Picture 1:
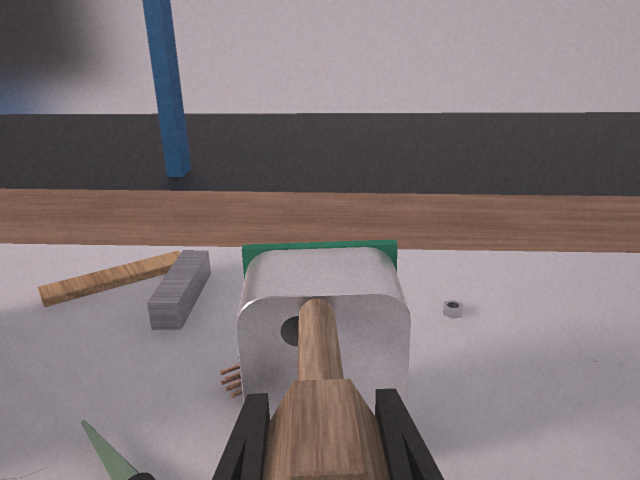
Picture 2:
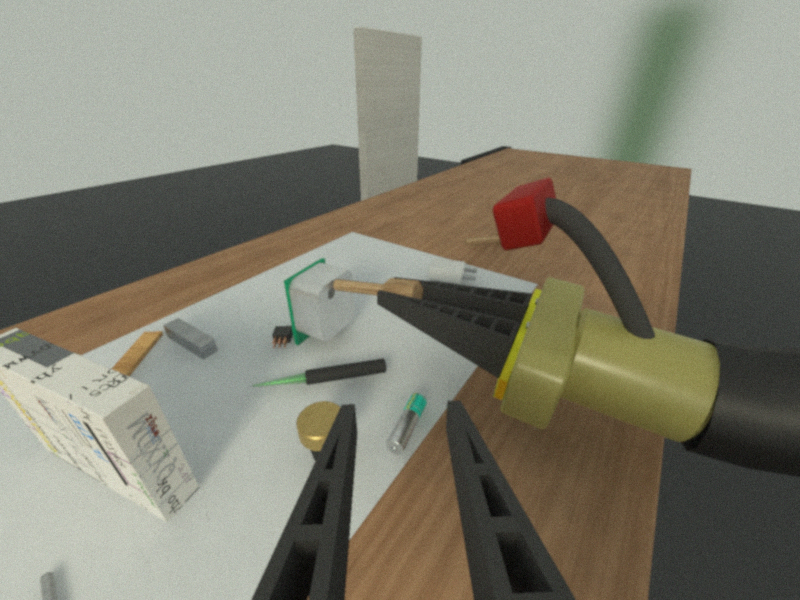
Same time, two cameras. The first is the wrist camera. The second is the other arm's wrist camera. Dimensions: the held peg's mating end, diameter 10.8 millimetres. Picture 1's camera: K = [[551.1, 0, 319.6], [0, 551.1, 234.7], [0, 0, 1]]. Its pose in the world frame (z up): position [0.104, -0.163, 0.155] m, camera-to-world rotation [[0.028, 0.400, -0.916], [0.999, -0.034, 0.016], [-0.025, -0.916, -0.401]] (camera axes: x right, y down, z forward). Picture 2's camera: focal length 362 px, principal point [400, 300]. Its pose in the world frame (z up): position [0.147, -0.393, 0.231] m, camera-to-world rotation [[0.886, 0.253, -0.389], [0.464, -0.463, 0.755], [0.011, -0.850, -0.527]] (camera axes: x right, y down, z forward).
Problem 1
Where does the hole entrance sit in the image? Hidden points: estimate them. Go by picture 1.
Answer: [298, 331]
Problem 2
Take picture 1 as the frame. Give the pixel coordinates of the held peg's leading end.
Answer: [316, 315]
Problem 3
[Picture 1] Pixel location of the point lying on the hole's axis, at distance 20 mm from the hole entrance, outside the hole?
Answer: [298, 372]
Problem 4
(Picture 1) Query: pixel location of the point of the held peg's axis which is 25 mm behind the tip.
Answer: [319, 354]
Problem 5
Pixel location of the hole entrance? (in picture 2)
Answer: [331, 293]
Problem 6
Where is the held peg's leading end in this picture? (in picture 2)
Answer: [337, 284]
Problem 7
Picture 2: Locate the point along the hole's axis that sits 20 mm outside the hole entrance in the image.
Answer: [349, 298]
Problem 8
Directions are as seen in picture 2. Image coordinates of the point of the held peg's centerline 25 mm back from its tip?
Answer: [359, 287]
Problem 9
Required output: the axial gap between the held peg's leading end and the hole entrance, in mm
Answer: 2.7
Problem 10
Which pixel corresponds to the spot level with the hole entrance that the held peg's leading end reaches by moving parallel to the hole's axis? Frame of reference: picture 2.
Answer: [334, 284]
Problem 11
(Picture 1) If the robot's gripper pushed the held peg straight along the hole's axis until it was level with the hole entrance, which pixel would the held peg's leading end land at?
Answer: [316, 310]
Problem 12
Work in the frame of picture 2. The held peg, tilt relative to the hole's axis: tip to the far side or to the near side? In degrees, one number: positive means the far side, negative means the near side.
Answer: 5
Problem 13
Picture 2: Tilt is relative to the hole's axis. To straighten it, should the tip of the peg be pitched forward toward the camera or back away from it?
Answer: The tip should be pitched forward toward the camera.
